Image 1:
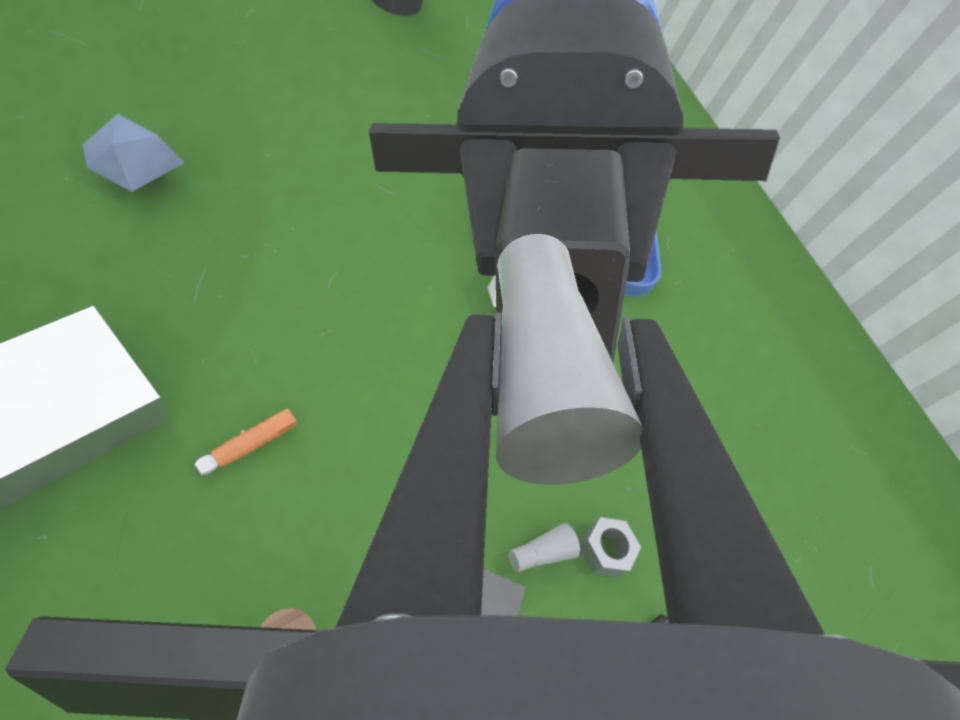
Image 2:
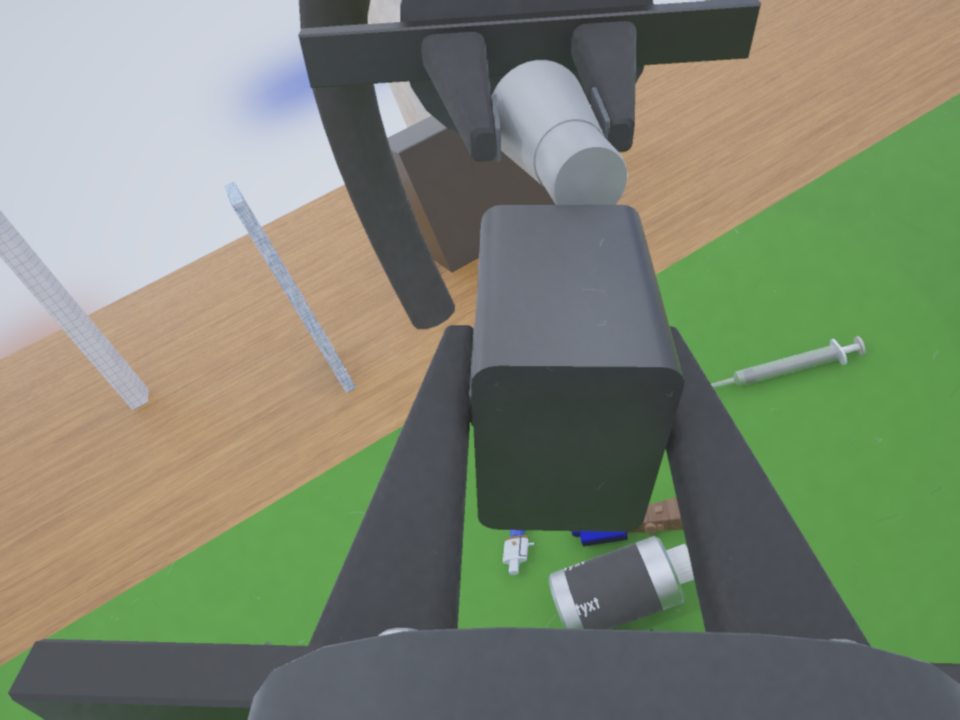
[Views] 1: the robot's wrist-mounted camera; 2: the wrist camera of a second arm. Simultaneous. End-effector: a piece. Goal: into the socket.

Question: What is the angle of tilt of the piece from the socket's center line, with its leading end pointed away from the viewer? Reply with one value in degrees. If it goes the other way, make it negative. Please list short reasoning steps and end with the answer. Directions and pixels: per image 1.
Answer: Leading end at (533, 260)
30 mm back along its center line: (558, 388)
If it were straight, that would be at (521, 375)
The difference has a component of 14.8 px away from the viewer
At about 4.3 px/mm, that's 14.8 / 4.3 = 3.4 mm
Its tail end leans asin(3.4 / 30) = 7° that way, so its leading end points toward the viewer
Final answer: -7

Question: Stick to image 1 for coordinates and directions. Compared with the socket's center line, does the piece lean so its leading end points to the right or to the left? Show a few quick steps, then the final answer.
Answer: Leading end at (533, 260)
30 mm back along its center line: (558, 388)
If it were straight, that would be at (521, 375)
The difference has a component of 37.3 px to the right
At about 6.36 px/mm, that's 37.3 / 6.36 = 5.9 mm
Its tail end leans asin(5.9 / 30) = 11° that way, so its leading end points to the left
Final answer: left

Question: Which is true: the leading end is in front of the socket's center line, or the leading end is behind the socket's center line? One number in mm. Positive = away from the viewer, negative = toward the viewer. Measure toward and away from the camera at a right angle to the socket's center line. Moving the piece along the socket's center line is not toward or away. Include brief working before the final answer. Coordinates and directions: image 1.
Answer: Image 1: leading end at (533, 260), socket at (565, 298)
Image 2: leading end at (590, 184), socket at (548, 268)
Let g be the gap along the axis, d the offset away from image 1's camera, and s the offset to the right in image 1
s ≈ -6.9 mm
In image 1 it looks -7.0 mm out along the axis: 0.64 g + 0.77 d + 0.03 s = -7.0
In image 2 it looks 13.8 mm out along the axis: 0.59 g - 0.8 d + 0.08 s = 13.8
Solving: g = 5.8 mm, d = -13.7 mm
Final answer: -13.7

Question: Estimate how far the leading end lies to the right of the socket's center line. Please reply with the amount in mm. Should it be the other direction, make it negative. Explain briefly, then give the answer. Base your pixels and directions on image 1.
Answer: Leading end at (533, 260), socket at (565, 298)
Gap along the axis ≈ 5.8 mm
Pushed straight in, it lands at (534, 242)
Its miss has a component of 34.2 px to the left
Scale that way ≈ 4.95 px/mm
Offset = 34.2 / 4.95 = 6.9 mm
Final answer: -6.9
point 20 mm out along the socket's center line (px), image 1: (562, 366)
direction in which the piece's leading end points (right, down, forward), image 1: [-0.08, -0.78, 0.62]
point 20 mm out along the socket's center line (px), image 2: (544, 209)
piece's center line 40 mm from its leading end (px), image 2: (537, 115)
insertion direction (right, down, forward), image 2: [-0.04, 0.70, -0.71]
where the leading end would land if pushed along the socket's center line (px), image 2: (593, 201)
